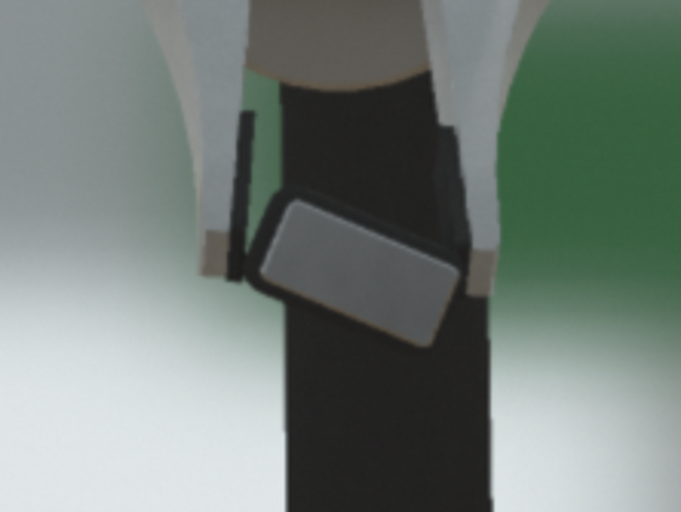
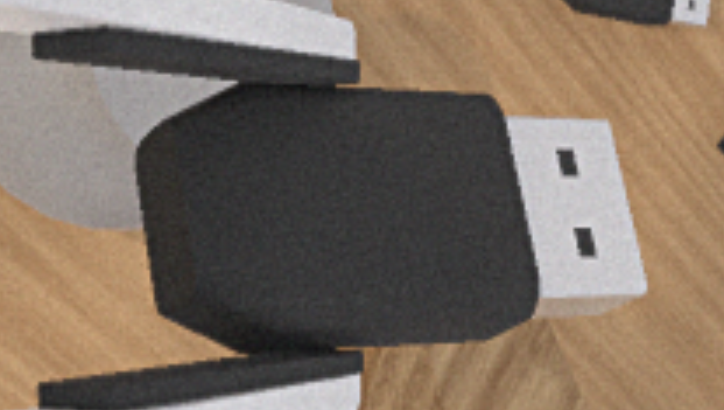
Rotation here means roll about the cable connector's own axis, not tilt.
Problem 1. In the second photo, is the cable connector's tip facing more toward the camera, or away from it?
Away
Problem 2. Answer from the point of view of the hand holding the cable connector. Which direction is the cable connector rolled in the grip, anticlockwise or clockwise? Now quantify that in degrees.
19.0° anticlockwise
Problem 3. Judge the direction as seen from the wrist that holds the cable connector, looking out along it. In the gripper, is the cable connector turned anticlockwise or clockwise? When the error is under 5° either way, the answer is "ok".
Anticlockwise
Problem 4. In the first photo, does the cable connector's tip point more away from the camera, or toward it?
Toward
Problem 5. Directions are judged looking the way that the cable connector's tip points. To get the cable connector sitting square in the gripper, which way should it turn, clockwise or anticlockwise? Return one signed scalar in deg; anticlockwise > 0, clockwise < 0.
-19.0
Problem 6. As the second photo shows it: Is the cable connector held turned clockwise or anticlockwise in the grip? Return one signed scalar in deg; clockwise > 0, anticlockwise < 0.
-19.0
